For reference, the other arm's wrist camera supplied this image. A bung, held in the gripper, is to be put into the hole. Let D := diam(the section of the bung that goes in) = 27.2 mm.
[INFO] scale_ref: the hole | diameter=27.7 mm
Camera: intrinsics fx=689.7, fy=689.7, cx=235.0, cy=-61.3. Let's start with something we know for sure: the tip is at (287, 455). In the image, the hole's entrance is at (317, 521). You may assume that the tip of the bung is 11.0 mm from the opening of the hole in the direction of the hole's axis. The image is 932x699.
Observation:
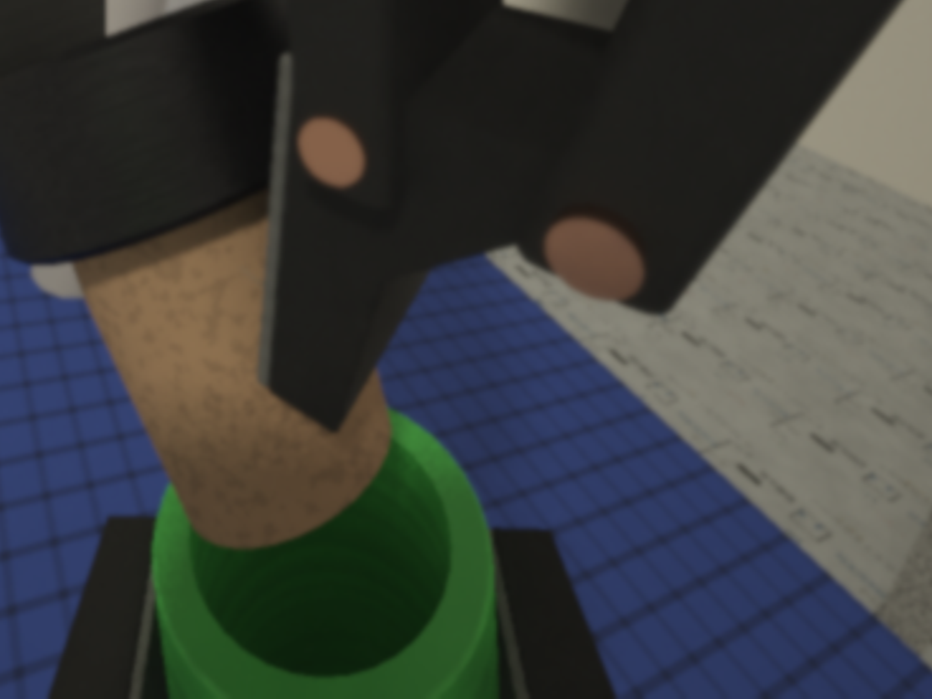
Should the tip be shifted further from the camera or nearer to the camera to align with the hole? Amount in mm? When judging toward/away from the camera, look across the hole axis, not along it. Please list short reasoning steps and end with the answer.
Tip at (287, 455), hole at (317, 521)
Gap along the axis ≈ 11.0 mm
Pushed straight in, it lands at (296, 547)
Its miss has a component of 24.4 px nearer to the camera
Scale that way ≈ 9.56 px/mm
Offset = 24.4 / 9.56 = 2.6 mm
Answer: Further, 2.6 mm

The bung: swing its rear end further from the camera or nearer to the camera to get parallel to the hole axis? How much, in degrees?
Nearer, 15 degrees

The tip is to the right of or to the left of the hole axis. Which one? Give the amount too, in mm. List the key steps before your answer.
Tip at (287, 455), hole at (317, 521)
Gap along the axis ≈ 11.0 mm
Pushed straight in, it lands at (296, 547)
Its miss has a component of 22.8 px to the left
Scale that way ≈ 9.45 px/mm
Offset = 22.8 / 9.45 = 2.4 mm
Answer: Left, 2.4 mm
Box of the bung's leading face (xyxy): [185, 385, 390, 547]
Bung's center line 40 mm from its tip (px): (154, 81)
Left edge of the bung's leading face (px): (186, 494)
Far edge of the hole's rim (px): (305, 414)
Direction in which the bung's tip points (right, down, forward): [0.35, 0.93, -0.11]
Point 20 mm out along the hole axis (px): (301, 356)
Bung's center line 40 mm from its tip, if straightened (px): (251, 81)
